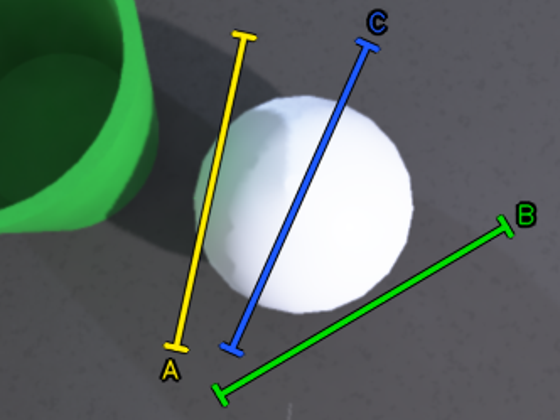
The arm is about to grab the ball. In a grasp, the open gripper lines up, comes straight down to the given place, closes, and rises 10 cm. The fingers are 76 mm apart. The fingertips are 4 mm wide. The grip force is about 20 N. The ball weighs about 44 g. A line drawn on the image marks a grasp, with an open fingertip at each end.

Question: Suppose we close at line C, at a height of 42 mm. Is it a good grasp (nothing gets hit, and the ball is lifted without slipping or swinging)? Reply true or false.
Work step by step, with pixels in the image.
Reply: Open fingertips: (231, 349) and (367, 45)
Way in: clear.
The fingers overlap it by 9 mm from their tips.
They meet a corner or a slope.
That's too steep for friction to hold.
Answer: false
